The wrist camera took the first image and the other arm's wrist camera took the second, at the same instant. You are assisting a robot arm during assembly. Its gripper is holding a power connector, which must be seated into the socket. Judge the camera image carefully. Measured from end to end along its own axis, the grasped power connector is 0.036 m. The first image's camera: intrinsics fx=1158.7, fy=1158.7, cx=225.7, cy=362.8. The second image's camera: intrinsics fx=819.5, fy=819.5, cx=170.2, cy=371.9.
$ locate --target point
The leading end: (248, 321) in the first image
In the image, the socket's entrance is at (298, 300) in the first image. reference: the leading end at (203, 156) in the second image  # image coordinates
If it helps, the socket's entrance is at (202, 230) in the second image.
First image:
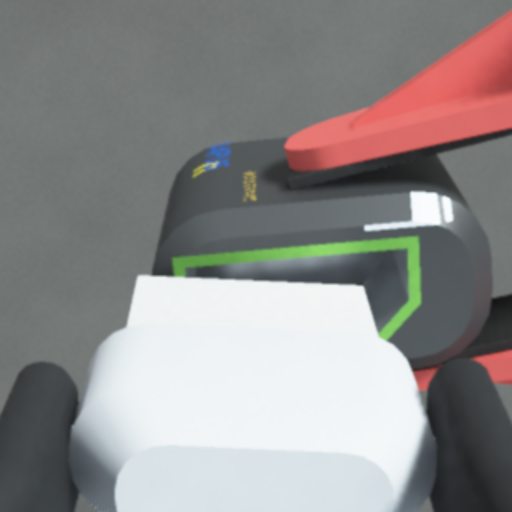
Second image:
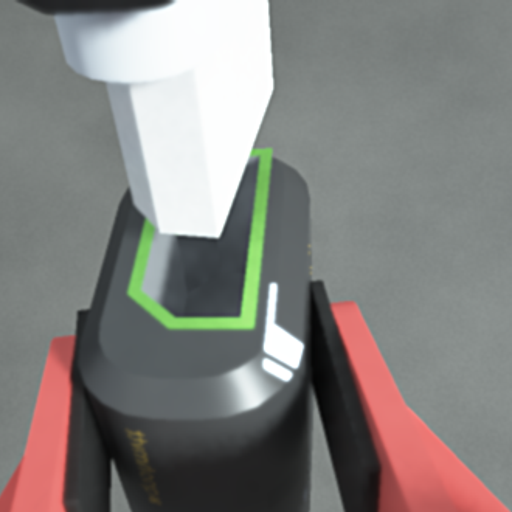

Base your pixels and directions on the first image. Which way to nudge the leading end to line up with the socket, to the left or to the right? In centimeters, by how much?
0.5 cm right
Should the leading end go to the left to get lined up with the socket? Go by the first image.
no
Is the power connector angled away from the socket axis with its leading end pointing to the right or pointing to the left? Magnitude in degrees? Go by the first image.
1° left
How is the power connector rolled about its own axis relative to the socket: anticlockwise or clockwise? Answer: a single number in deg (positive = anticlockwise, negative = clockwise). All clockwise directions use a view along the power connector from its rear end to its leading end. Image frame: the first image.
-8
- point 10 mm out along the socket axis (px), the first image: (302, 336)
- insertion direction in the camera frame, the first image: [0.02, -0.40, 0.91]
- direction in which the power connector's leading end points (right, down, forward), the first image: [0.00, -0.40, 0.92]
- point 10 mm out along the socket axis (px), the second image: (188, 143)
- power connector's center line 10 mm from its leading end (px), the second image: (189, 61)
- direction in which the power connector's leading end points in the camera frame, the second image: [0.15, 0.63, 0.76]
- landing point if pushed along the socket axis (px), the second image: (208, 195)
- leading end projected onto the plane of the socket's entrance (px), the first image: (248, 304)
